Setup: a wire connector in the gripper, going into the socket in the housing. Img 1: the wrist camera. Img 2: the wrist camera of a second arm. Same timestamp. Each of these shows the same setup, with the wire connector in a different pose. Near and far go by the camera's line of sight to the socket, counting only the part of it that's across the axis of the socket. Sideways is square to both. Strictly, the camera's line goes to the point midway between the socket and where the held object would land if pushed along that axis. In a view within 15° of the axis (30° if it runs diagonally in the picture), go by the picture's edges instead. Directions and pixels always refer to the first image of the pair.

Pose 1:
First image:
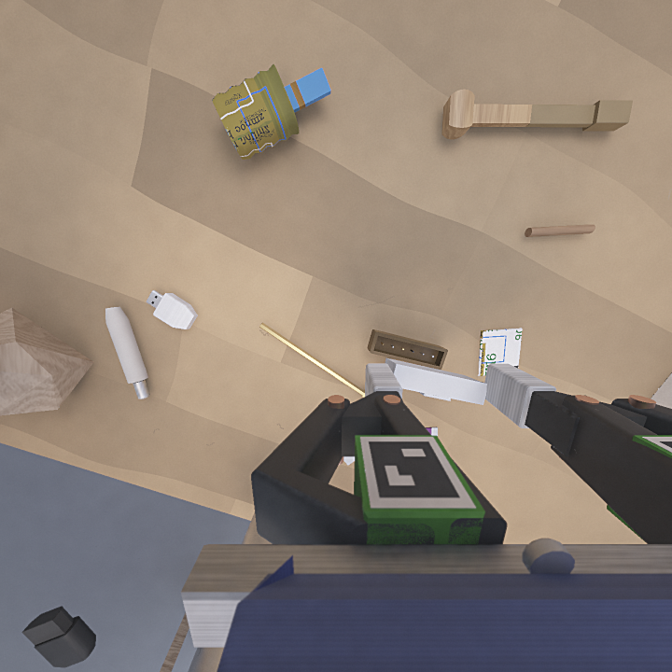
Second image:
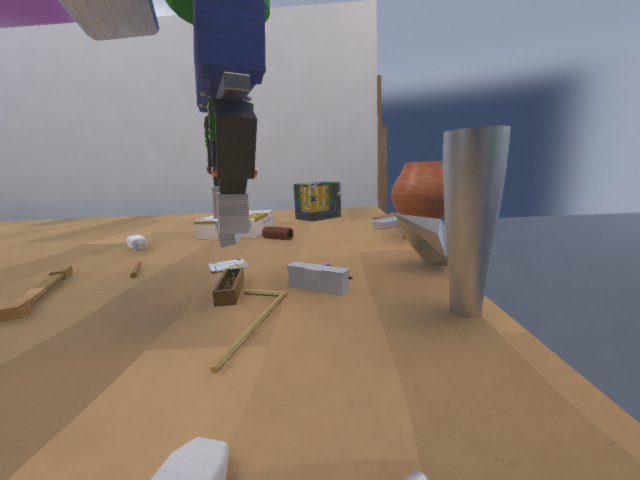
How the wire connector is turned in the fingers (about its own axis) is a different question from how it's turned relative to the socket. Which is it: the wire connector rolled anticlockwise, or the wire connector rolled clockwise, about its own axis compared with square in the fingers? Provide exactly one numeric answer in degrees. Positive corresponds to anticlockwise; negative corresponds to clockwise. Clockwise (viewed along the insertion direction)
-13
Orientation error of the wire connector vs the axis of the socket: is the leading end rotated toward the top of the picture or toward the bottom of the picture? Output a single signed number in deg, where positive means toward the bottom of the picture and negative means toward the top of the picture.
6
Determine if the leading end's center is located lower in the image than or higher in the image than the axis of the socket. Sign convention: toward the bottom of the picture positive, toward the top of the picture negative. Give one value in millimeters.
5.0
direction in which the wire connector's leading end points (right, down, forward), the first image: [-0.11, -0.09, 0.99]

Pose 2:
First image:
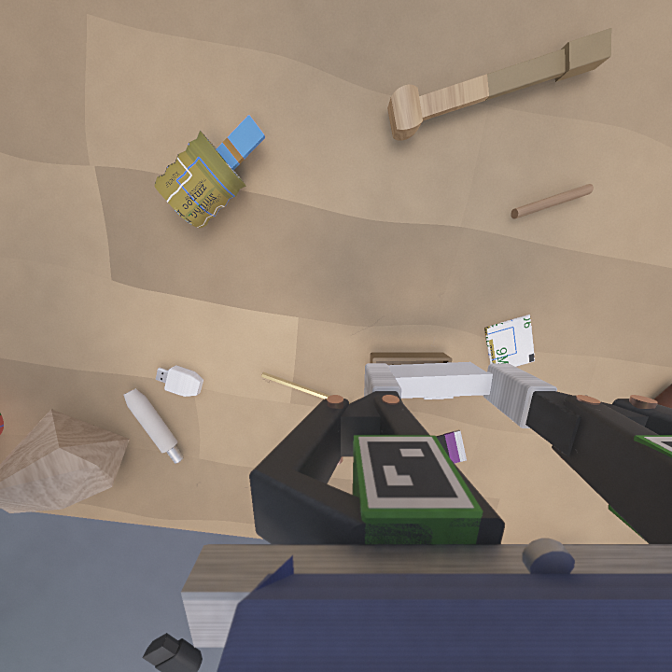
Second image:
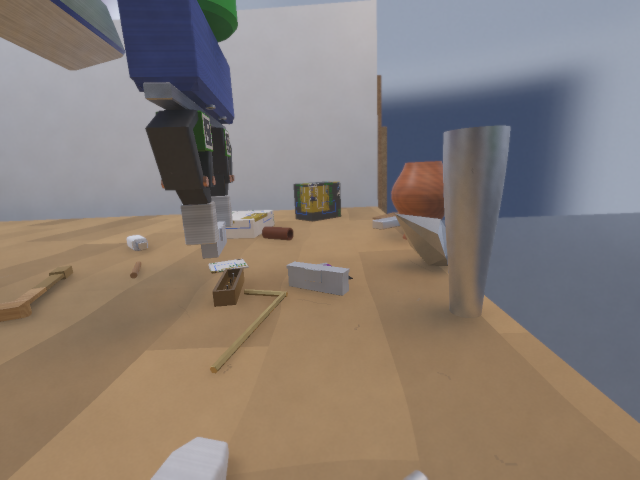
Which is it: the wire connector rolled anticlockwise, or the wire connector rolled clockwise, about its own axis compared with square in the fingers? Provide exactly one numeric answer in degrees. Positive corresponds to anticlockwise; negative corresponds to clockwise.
3
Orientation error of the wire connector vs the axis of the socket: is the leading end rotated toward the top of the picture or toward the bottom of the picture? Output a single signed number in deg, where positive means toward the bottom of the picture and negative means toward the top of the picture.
0
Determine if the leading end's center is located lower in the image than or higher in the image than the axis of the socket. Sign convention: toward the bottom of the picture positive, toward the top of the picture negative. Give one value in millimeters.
-6.0
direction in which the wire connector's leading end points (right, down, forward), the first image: [0.00, -0.25, 0.97]

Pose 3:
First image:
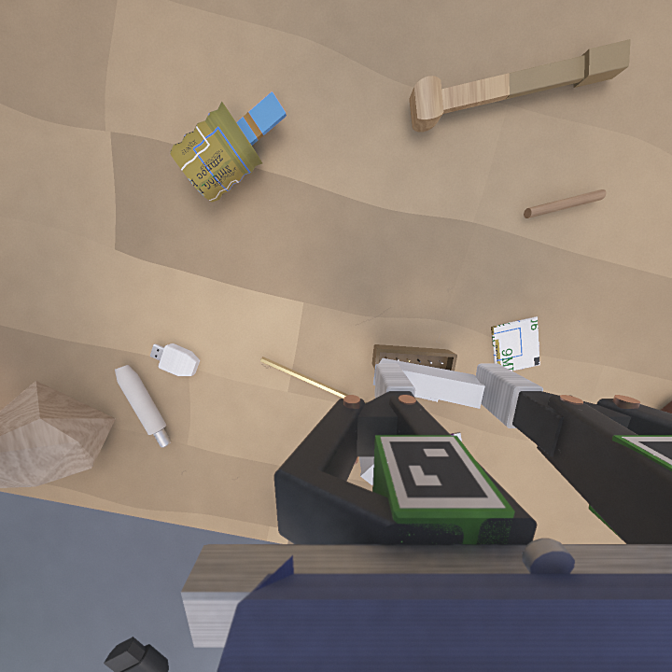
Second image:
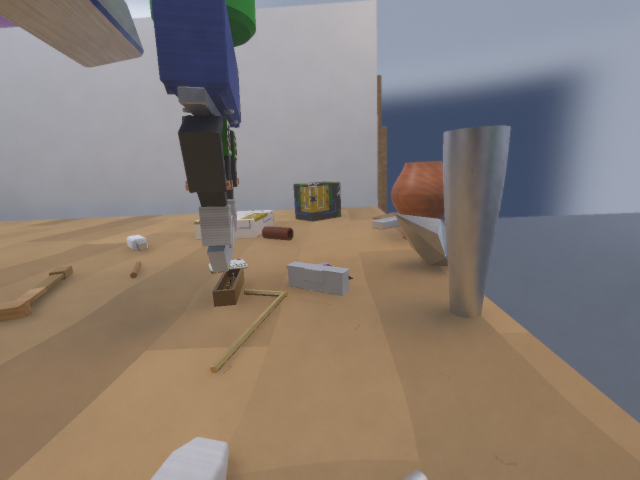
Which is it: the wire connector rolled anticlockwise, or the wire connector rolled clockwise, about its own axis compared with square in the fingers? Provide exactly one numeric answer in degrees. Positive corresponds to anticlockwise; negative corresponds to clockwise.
-6
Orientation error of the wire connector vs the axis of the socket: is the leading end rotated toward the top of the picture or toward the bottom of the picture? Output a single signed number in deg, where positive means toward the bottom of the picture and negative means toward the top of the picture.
3
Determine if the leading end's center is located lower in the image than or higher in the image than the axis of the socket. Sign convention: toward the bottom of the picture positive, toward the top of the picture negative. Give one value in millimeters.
-0.2
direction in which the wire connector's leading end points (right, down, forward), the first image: [0.34, -0.15, 0.93]

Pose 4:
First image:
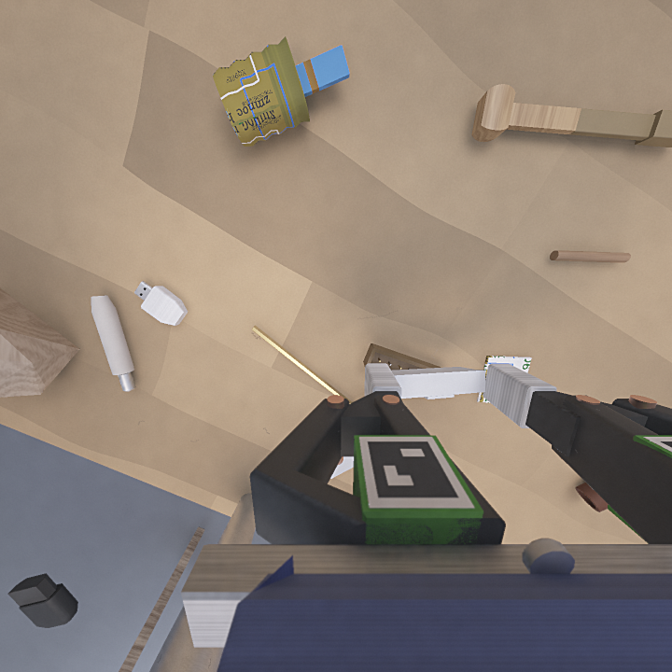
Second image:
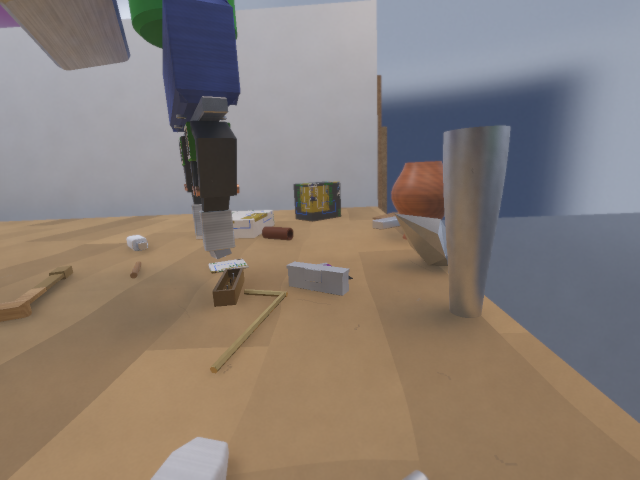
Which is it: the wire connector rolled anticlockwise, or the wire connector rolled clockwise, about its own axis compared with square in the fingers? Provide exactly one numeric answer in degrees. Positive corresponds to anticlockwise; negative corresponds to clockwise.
1
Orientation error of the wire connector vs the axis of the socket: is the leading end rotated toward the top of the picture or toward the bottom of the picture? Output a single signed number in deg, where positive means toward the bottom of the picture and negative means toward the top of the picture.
14
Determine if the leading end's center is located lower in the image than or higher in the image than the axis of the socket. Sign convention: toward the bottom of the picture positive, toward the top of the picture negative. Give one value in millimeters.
-3.2
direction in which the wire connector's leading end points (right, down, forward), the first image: [-0.18, 0.00, 0.98]

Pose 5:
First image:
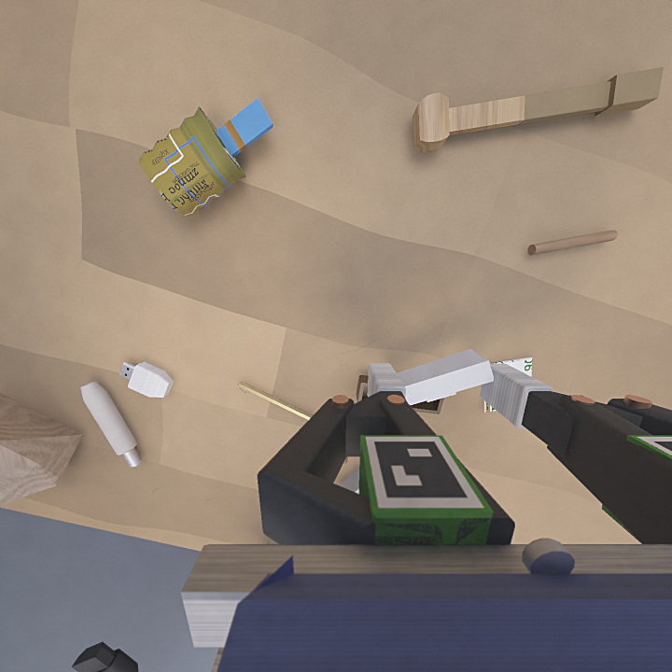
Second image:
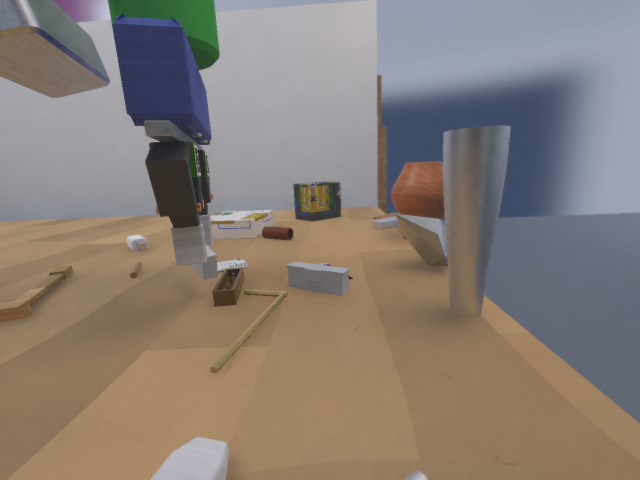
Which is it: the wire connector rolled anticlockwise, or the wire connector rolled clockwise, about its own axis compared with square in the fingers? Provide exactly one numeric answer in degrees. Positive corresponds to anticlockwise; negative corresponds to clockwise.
24
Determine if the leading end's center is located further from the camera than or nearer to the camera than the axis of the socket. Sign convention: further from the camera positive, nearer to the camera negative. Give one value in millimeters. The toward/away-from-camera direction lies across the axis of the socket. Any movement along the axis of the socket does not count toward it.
-8.5
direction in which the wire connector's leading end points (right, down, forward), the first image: [0.12, -0.29, 0.95]

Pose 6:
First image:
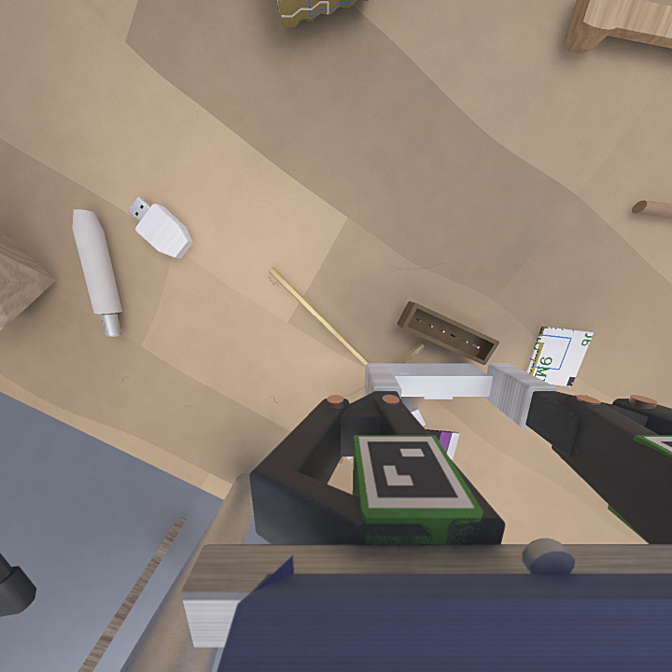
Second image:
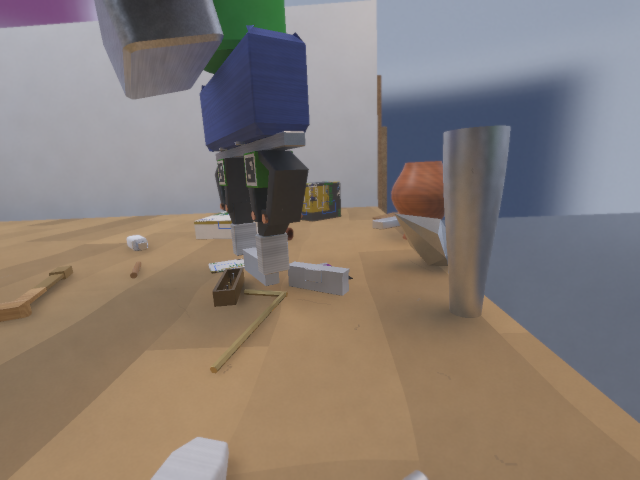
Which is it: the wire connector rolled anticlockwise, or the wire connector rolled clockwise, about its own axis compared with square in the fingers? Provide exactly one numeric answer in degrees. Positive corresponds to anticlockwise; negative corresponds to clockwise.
0
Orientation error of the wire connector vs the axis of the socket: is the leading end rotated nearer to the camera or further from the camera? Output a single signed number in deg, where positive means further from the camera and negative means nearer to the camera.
0
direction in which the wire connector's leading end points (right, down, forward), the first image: [0.00, -0.25, 0.97]
